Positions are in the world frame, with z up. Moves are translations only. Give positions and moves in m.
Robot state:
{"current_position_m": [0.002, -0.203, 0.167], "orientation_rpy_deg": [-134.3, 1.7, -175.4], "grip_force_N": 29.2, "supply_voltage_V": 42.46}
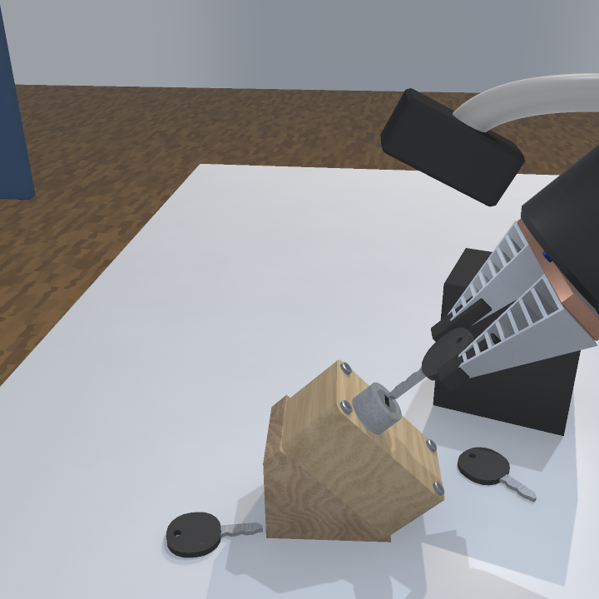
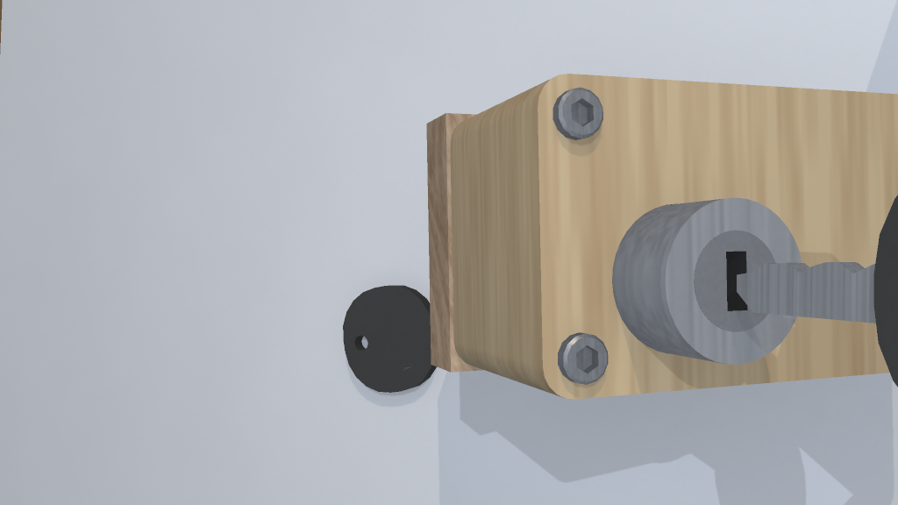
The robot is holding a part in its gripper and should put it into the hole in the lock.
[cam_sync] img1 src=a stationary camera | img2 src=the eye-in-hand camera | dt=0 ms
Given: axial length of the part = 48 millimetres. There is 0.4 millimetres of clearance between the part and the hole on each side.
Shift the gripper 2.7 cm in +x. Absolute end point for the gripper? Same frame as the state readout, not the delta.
[0.029, -0.203, 0.167]
